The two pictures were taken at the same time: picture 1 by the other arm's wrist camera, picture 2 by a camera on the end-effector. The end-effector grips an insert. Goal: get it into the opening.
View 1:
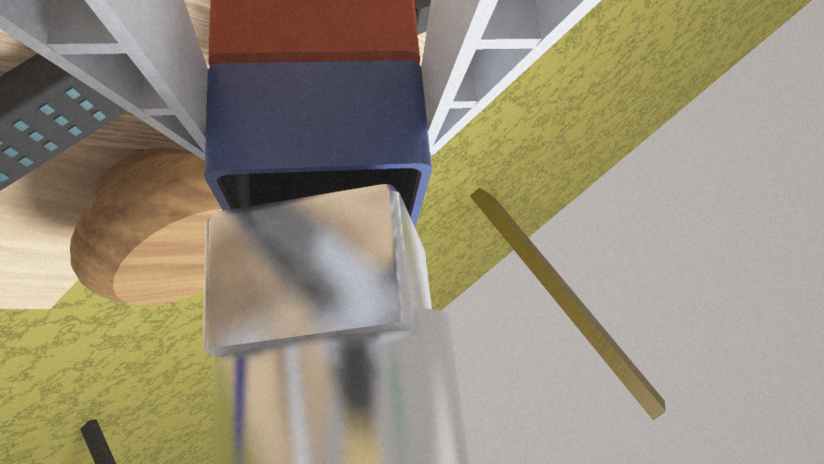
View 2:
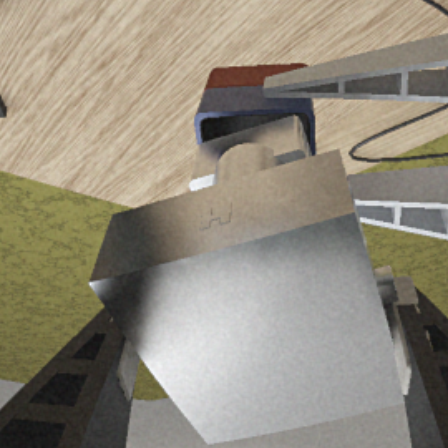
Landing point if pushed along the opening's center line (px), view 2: (263, 163)
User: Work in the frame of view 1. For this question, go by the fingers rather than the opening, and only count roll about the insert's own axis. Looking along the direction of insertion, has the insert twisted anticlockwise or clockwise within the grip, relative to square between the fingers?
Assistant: anticlockwise
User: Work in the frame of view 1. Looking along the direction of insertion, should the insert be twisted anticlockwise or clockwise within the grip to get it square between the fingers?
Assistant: clockwise
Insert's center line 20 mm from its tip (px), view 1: (334, 363)
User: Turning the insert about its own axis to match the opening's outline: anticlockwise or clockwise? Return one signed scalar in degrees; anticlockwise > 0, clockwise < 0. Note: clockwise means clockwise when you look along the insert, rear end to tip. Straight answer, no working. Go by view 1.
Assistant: -14
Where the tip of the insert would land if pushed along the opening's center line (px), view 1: (325, 205)
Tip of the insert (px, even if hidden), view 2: (263, 171)
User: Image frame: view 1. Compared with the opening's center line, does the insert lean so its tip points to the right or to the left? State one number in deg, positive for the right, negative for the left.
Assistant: -1
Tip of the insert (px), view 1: (326, 231)
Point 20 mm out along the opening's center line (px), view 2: (254, 205)
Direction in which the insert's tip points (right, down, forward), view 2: [-0.07, -0.51, 0.86]
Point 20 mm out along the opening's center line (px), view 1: (330, 336)
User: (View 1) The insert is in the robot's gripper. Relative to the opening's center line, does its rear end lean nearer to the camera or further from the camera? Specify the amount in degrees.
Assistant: 2 degrees nearer
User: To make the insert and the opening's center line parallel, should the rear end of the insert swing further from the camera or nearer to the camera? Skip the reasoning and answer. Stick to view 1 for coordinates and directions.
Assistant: Further
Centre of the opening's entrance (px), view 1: (325, 209)
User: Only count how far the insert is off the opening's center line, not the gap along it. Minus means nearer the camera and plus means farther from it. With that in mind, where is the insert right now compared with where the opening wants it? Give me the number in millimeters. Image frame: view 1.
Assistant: -1.6 mm
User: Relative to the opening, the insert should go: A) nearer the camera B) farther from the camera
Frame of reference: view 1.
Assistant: B
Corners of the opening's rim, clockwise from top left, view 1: (217, 176), (419, 168), (404, 234), (250, 241)
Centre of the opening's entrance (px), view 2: (257, 163)
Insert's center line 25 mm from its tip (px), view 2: (263, 230)
